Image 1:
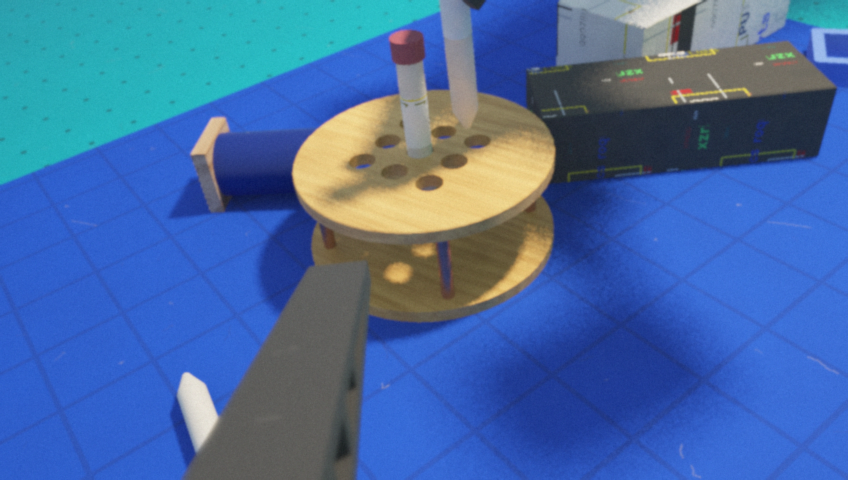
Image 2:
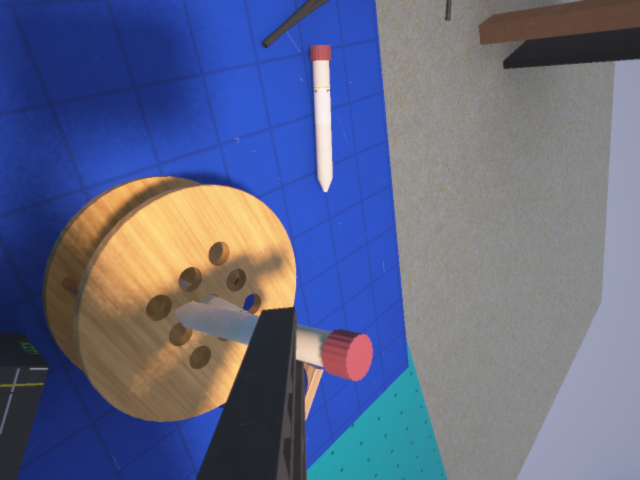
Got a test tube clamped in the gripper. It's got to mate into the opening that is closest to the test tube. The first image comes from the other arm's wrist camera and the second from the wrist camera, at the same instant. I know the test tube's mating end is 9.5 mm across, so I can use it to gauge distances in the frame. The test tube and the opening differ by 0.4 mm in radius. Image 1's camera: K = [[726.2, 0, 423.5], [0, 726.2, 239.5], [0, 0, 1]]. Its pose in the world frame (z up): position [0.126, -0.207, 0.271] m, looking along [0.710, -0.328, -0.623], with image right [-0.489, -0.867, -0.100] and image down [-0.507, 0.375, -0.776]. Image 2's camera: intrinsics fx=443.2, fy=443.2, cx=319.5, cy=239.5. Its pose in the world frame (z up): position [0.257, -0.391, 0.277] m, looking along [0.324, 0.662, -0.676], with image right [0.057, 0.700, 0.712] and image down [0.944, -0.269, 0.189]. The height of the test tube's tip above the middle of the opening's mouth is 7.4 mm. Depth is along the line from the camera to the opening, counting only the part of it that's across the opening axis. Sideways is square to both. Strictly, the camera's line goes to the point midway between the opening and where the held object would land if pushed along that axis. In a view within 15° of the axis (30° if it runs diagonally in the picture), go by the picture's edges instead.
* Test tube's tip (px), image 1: [467, 126]
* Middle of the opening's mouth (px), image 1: [477, 141]
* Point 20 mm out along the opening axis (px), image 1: [474, 94]
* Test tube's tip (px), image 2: [178, 311]
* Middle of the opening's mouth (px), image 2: [159, 307]
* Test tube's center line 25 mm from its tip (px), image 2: [219, 322]
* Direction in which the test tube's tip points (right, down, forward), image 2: [-0.77, -0.04, 0.64]
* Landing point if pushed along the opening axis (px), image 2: [168, 305]
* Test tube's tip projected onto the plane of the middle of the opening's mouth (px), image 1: [468, 143]

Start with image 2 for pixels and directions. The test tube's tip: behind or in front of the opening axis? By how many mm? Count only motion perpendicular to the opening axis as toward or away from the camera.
2.8 mm behind

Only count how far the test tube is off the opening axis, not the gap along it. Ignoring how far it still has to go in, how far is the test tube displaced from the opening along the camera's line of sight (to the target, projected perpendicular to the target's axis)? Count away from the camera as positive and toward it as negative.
+2.8 mm

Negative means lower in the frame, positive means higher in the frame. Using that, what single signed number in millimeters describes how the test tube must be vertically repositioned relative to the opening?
-2.4 mm

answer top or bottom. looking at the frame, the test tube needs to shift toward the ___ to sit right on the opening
bottom

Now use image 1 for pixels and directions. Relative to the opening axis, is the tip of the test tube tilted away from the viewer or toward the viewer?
Away

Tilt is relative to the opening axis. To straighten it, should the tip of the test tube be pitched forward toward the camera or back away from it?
The tip should be pitched forward toward the camera.
